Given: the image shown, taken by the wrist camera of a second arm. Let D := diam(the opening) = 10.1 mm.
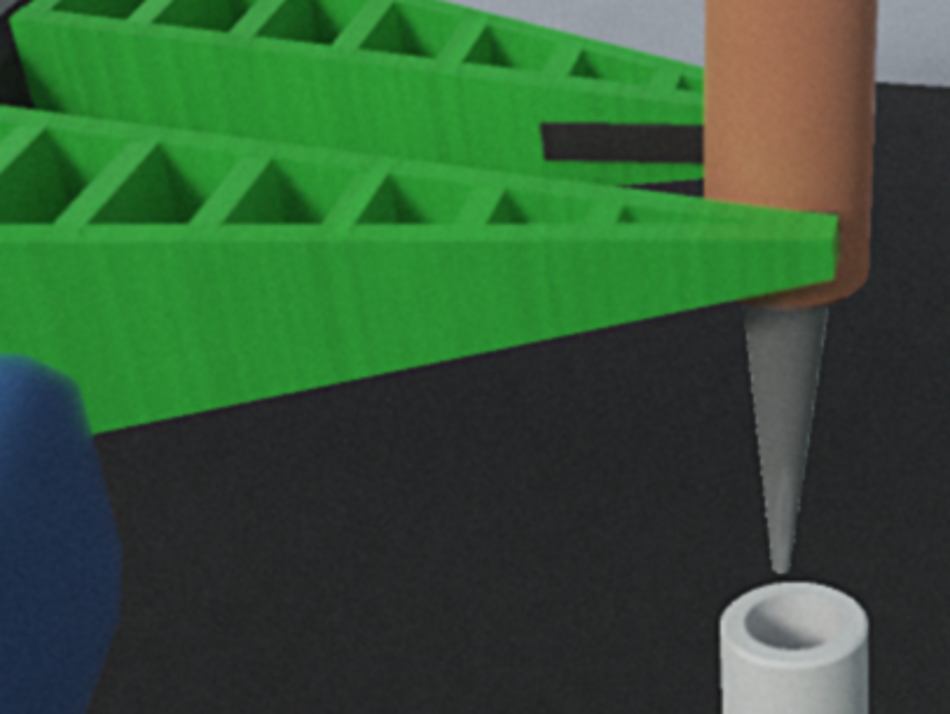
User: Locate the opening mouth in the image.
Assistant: [793, 621]

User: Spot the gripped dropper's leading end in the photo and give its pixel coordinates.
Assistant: [781, 568]

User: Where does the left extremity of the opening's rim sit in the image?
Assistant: [744, 622]

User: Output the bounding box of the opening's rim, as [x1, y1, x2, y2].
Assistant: [744, 593, 843, 650]

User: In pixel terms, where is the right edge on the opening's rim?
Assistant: [843, 620]

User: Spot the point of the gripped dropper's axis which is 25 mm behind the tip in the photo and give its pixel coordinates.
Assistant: [785, 358]

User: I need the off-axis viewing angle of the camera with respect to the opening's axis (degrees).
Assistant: 56

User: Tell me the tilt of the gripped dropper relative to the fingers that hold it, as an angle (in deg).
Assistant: 93

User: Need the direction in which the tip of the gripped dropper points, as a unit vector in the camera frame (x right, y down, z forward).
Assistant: [-0.01, 0.90, 0.44]

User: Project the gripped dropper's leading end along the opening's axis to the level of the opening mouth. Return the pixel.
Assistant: [781, 570]

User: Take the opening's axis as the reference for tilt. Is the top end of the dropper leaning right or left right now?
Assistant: Right

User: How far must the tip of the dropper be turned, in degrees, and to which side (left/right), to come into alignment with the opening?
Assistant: 2 degrees, right

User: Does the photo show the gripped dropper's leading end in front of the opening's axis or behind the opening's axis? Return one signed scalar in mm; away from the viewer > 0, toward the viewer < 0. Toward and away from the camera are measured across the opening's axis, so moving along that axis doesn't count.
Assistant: 9.5

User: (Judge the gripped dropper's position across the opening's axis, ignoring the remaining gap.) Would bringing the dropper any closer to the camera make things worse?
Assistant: No

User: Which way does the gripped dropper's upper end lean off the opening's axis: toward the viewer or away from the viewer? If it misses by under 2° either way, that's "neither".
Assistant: neither

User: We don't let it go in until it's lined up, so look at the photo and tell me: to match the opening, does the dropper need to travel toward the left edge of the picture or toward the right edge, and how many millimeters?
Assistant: Toward the right edge, 1.2 mm

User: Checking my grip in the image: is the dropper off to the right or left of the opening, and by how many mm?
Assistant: Left, 1.2 mm
